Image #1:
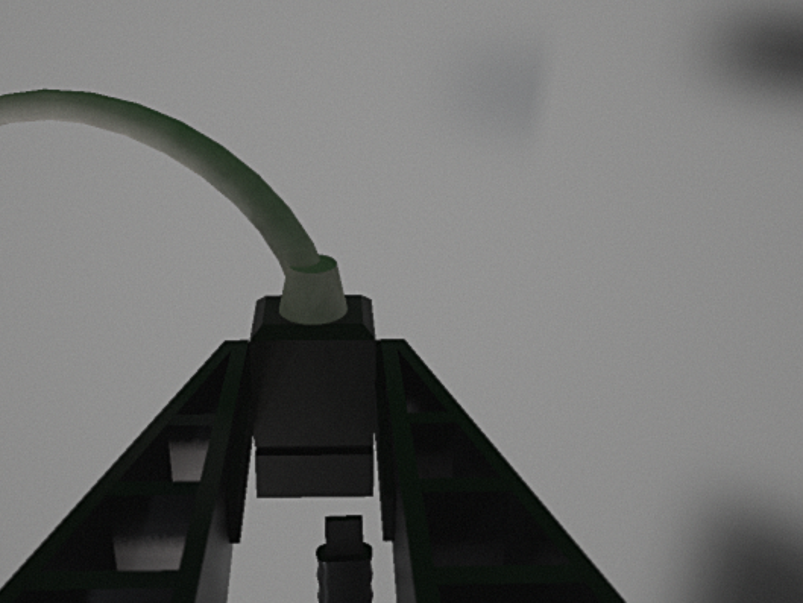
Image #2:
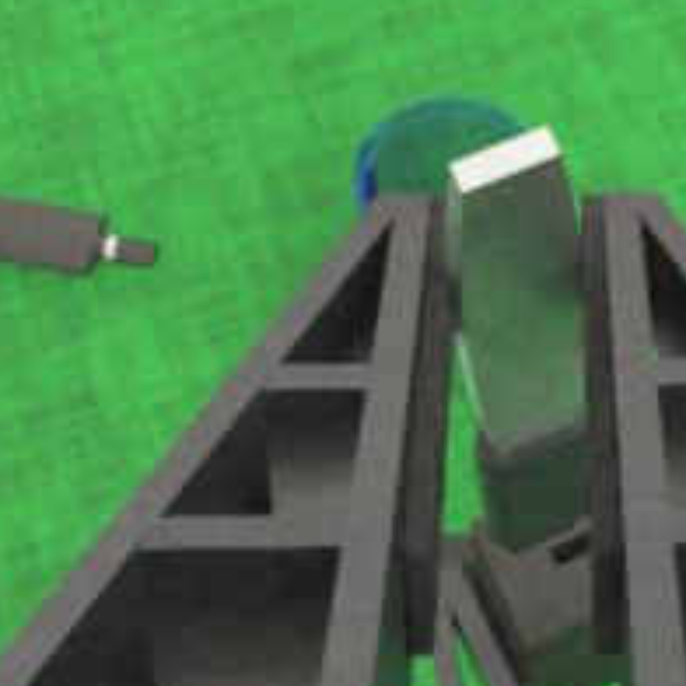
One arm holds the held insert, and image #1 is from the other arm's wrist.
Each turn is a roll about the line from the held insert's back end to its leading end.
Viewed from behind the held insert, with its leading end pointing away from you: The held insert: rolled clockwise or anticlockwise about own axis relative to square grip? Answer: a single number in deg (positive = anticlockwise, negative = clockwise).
23

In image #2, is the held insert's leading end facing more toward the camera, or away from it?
Away

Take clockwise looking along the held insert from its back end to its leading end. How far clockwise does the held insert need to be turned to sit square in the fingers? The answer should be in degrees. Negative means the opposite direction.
23

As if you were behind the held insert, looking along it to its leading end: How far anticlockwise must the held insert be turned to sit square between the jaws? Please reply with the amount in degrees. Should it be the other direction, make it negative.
-23

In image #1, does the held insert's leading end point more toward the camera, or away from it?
Toward

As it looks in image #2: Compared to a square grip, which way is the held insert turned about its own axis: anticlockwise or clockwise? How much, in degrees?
23° anticlockwise
